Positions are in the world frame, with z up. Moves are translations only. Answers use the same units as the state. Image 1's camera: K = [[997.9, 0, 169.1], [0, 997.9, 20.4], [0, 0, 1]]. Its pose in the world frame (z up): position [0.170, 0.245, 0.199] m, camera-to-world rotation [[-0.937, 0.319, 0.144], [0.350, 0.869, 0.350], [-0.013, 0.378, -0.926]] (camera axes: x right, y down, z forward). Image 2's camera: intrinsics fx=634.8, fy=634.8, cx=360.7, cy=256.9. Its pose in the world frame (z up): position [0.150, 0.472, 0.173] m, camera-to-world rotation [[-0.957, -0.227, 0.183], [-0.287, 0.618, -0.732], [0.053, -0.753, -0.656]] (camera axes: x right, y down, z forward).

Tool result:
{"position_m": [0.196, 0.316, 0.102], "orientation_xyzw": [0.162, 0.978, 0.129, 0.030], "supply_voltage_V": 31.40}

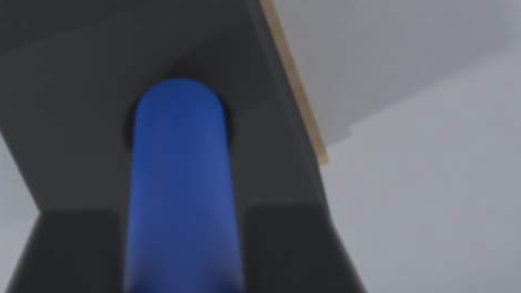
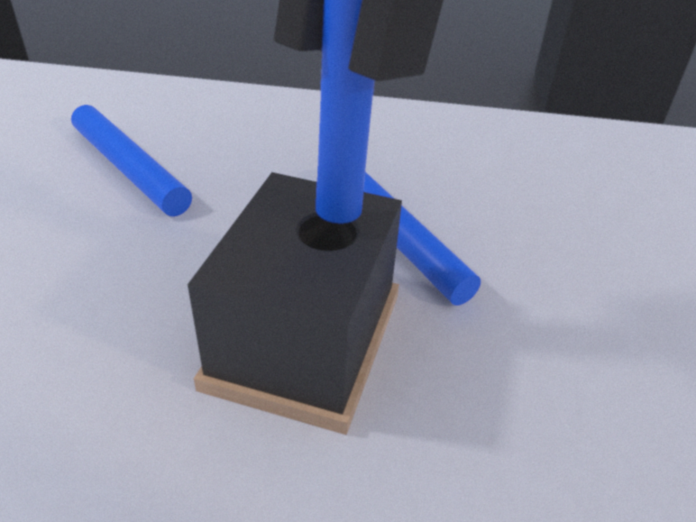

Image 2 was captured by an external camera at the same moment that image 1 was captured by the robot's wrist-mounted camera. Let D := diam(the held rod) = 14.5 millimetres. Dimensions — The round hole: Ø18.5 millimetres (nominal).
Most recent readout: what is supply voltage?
31.40 V
